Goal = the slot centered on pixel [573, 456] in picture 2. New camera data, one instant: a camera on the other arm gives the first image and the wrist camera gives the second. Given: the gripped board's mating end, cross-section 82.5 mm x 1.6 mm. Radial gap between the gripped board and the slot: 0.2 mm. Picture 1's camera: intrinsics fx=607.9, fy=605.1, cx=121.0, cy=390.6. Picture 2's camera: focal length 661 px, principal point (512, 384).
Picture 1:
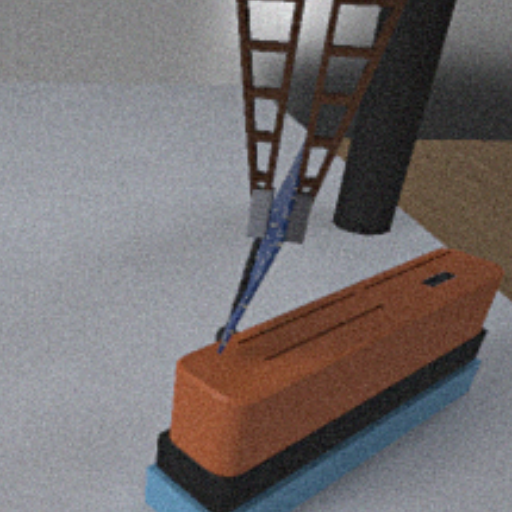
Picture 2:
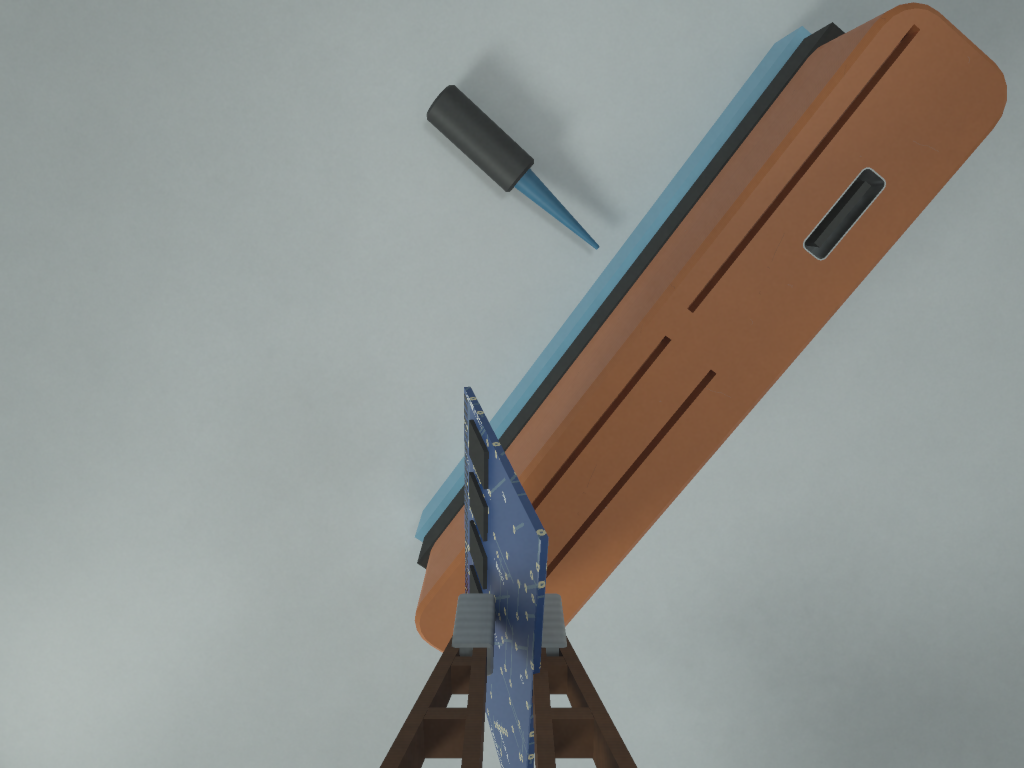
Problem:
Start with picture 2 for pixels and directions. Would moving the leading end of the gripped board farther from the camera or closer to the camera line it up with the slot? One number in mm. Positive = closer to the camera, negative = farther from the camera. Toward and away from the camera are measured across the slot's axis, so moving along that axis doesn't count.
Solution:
13.7
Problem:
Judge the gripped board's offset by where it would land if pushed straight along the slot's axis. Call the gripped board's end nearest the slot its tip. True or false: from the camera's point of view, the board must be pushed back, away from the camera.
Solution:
False
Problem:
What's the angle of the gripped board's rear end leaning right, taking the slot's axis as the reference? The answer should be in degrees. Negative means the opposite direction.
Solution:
16
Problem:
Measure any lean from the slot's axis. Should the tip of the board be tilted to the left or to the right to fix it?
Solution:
The tip should be tilted to the right.
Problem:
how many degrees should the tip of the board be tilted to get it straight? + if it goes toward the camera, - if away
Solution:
-12°
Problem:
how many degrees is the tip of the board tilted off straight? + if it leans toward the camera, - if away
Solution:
+12°
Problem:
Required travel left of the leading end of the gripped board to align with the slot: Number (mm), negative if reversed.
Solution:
-29.0
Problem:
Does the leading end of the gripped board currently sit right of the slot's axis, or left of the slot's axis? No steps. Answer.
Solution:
left
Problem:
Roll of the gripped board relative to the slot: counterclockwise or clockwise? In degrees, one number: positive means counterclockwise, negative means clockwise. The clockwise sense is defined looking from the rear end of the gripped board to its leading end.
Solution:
36
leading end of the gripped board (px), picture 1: (238, 292)
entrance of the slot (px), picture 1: (300, 316)
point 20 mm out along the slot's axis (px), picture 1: (309, 276)
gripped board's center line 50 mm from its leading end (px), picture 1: (289, 196)
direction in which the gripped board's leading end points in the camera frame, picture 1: [-0.24, 0.60, 0.76]
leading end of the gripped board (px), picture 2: (467, 526)
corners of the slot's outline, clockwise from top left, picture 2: (661, 339), (667, 344), (493, 562), (487, 558)
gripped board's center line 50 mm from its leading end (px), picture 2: (523, 682)
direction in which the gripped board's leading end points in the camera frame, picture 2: [-0.28, -0.43, 0.86]
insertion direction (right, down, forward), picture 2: [0.01, -0.26, 0.97]
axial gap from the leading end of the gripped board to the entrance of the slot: 14.3 mm
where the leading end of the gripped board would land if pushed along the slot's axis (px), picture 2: (471, 503)
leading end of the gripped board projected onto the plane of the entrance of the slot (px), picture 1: (234, 320)
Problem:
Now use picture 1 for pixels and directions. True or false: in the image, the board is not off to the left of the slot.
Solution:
False
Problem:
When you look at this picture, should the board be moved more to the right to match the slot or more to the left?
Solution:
right
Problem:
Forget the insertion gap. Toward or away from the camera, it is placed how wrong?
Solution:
Too much toward the camera
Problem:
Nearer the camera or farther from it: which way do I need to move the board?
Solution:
Farther from it.
